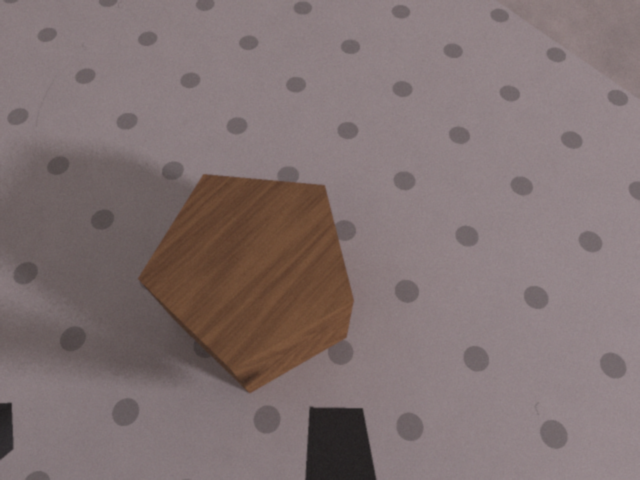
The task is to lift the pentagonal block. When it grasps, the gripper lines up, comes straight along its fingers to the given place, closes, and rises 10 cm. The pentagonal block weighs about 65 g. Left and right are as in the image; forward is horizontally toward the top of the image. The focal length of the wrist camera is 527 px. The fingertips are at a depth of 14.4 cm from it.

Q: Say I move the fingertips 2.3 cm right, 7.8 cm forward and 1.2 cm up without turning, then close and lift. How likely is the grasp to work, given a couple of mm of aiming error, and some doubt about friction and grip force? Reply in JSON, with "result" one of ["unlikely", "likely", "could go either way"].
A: {"result": "could go either way"}

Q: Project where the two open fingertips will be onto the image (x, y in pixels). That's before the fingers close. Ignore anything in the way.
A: (127, 159) and (384, 163)

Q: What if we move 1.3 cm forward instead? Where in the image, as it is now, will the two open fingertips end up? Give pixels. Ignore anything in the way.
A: (24, 377) and (309, 381)

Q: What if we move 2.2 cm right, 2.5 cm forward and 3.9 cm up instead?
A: (48, 291) and (403, 295)

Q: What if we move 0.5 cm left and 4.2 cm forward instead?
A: (29, 281) and (292, 284)

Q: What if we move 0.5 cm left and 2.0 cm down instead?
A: (31, 431) and (294, 435)

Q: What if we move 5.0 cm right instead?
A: (197, 425) and (493, 429)
